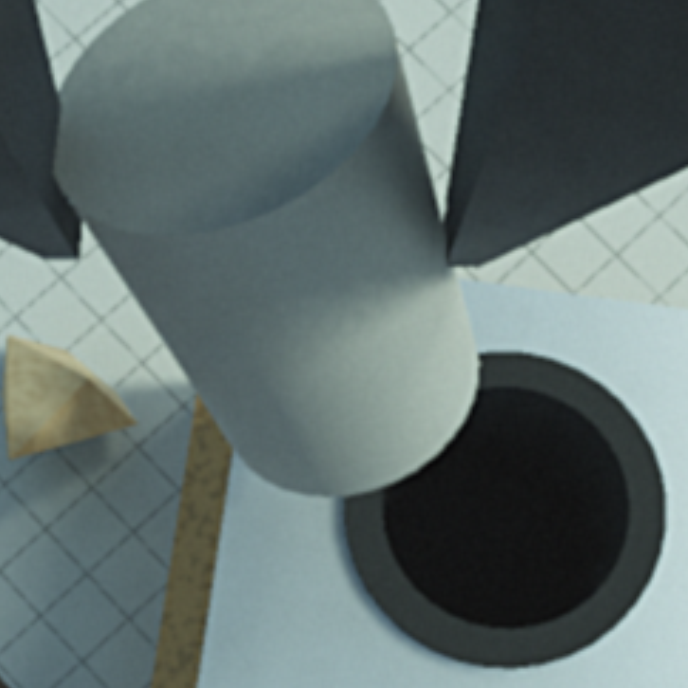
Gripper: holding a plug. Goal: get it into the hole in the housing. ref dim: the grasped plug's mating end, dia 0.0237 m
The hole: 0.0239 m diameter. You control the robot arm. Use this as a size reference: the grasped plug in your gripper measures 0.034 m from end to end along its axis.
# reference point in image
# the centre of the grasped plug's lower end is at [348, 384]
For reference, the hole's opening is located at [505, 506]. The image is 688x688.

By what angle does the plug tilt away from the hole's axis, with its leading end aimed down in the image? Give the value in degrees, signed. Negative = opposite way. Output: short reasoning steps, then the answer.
Leading end at [348, 384]
30 mm back along its center line: [238, 136]
If it were straight, that would be at [360, 258]
The difference has a component of 138.7 px up in the image
At about 13.77 px/mm, that's 138.7 / 13.77 = 10.1 mm
Its top leans asin(10.1 / 30) = 20° that way, so its leading end points down in the image
So: 20
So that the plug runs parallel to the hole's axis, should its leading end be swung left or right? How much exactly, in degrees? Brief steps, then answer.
Leading end at [348, 384]
30 mm back along its center line: [238, 136]
If it were straight, that would be at [360, 258]
The difference has a component of 122.6 px left
At about 14.54 px/mm, that's 122.6 / 14.54 = 8.4 mm
Its top leans asin(8.4 / 30) = 16° that way, so its leading end points right
So: Left, 16°
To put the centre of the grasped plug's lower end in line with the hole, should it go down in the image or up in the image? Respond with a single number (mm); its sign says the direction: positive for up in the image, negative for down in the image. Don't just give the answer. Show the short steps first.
Leading end at [348, 384], hole at [505, 506]
Gap along the axis ≈ 19.5 mm
Pushed straight in, it lands at [343, 441]
Its miss has a component of 64.7 px up in the image
Scale that way ≈ 10.08 px/mm
Offset = 64.7 / 10.08 = 6.4 mm
So: -6.4
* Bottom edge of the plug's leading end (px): [336, 496]
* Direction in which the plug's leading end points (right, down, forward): [0.28, 0.48, 0.83]
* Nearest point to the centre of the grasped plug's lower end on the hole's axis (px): [533, 457]
